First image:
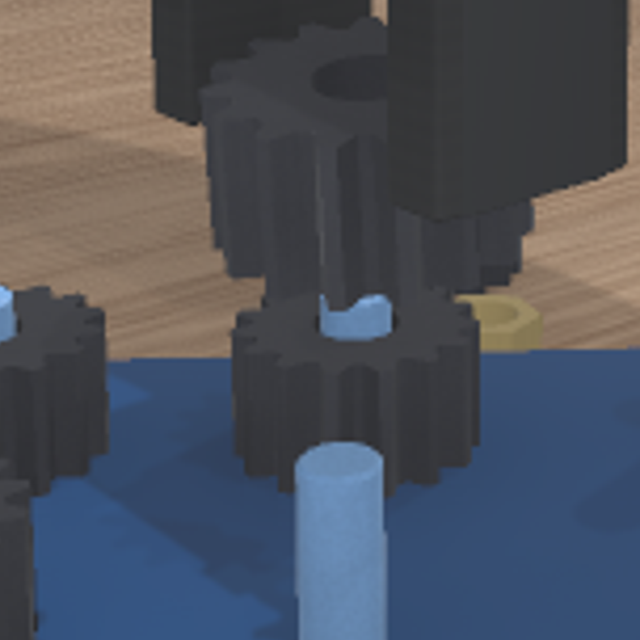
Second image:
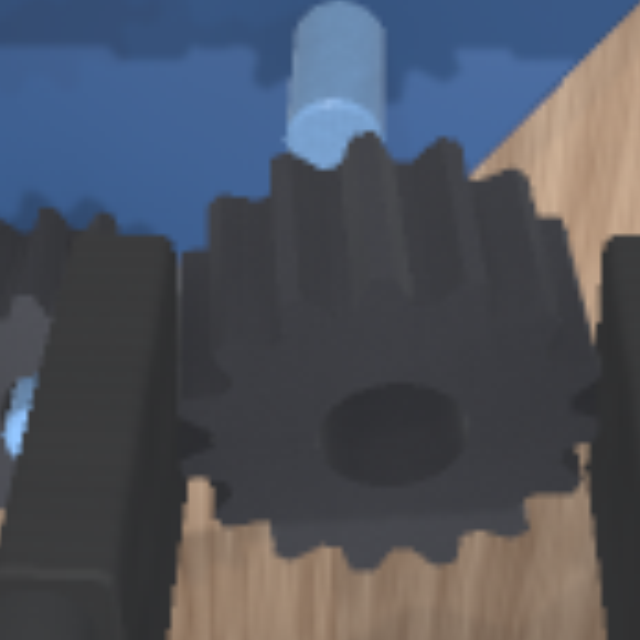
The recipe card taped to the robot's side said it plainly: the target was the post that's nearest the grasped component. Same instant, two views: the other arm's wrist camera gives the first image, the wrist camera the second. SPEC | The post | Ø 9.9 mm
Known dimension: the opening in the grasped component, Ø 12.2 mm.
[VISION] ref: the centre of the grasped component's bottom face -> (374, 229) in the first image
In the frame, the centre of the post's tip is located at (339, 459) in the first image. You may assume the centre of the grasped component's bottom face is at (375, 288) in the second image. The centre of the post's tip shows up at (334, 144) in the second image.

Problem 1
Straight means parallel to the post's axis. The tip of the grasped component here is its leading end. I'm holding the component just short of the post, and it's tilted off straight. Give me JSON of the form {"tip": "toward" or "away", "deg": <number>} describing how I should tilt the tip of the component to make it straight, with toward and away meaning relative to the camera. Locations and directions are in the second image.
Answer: {"tip": "away", "deg": 6}

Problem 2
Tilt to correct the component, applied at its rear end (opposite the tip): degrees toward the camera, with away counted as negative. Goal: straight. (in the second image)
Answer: 6°

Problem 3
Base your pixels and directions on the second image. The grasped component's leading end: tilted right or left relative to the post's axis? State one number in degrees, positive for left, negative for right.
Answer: +5

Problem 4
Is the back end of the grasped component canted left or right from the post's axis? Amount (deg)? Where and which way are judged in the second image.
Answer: right, 5 degrees

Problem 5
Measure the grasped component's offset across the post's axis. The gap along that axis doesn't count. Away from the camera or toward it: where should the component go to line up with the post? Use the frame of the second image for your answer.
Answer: Away from it

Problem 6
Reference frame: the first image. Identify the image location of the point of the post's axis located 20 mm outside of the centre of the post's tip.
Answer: (337, 292)

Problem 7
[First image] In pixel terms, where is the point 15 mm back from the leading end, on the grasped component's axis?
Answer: (368, 104)

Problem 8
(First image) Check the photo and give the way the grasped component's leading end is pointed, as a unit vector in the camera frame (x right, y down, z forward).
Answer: [0.01, 0.94, 0.33]

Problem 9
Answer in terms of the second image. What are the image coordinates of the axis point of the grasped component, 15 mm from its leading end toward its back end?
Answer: (390, 409)

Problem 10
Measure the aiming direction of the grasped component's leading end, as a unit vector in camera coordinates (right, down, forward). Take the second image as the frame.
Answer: [-0.08, -0.52, 0.85]

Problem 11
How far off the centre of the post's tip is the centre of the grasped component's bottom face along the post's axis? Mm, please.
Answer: 28.0 mm

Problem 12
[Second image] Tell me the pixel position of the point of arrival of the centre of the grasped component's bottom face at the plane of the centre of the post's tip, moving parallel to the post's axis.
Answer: (377, 127)

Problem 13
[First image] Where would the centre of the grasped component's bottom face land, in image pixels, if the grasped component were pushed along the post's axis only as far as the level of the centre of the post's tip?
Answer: (377, 466)
